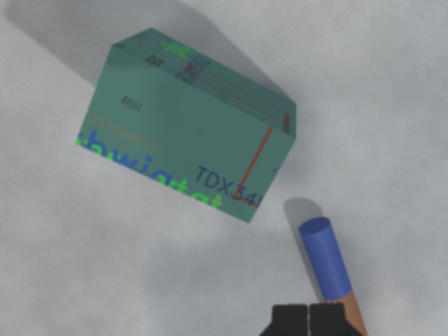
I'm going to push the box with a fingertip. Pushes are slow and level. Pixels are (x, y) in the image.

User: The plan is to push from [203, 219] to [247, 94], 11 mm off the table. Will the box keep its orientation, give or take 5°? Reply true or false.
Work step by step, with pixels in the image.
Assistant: In the image, it goes mostly up.
The center of mass is at [198, 121]. Projected to the push's height, it's at [203, 111].
The push's line passes right of the center of mass.
Pushing up, right of the center of mass, turns it counterclockwise.
Answer: false
